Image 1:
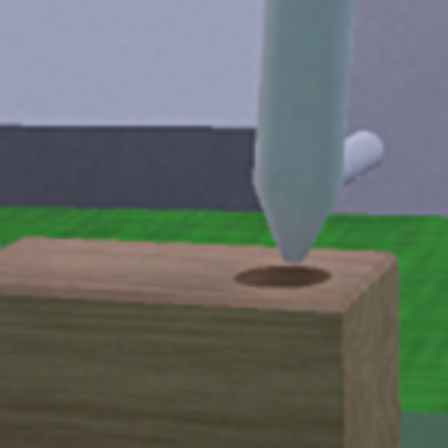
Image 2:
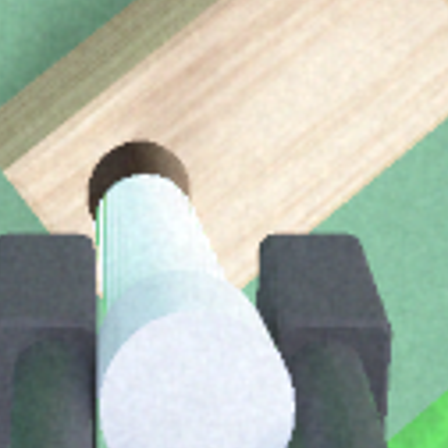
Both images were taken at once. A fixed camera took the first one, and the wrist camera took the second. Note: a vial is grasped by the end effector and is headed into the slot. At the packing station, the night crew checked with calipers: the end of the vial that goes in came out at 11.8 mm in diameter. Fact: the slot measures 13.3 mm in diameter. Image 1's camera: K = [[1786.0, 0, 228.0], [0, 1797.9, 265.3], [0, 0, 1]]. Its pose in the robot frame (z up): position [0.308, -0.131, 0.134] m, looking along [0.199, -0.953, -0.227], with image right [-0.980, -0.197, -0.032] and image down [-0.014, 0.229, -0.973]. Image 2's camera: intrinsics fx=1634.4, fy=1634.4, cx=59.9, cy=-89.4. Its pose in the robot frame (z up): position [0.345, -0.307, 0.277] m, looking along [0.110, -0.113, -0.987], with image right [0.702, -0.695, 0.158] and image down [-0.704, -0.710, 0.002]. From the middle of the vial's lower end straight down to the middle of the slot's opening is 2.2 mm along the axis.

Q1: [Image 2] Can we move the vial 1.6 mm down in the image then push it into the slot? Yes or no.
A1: No. That move goes the wrong way. Swing the vial's tail end 9° right, pivoting on its tip. Shift the vial 1.6 mm up in the image. Then push it straight in.
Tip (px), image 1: (293, 259)
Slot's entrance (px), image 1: (282, 276)
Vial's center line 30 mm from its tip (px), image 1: (306, 41)
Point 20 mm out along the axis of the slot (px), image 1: (279, 129)
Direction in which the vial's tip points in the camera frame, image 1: [-0.05, 0.93, 0.36]
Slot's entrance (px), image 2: (139, 193)
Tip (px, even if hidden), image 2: (140, 209)
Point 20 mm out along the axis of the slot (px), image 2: (175, 224)
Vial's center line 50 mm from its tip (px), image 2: (167, 303)
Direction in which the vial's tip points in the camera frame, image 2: [0.00, 0.01, 1.00]
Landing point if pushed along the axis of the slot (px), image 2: (137, 206)
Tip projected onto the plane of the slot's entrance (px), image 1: (293, 275)
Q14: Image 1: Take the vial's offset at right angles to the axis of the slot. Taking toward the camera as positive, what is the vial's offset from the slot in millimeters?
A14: -0.7 mm
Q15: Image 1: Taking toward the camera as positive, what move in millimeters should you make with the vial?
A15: 0.7 mm
